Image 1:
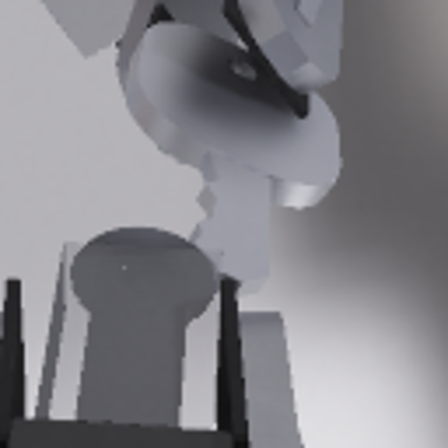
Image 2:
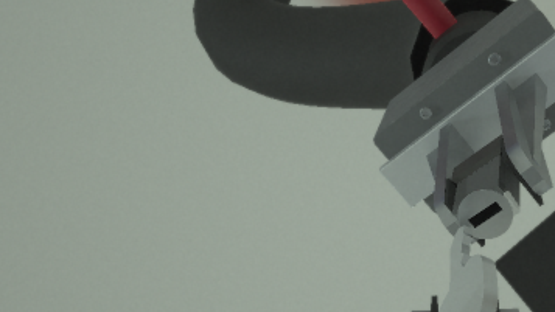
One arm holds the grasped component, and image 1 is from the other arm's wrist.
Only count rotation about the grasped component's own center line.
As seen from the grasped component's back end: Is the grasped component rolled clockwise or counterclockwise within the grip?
Clockwise

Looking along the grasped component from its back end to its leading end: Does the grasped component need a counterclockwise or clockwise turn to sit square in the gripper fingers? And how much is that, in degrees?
Counterclockwise, 27 degrees

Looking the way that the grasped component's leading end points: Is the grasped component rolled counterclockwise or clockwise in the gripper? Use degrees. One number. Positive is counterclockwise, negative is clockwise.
-27

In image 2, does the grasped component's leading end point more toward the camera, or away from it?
Away
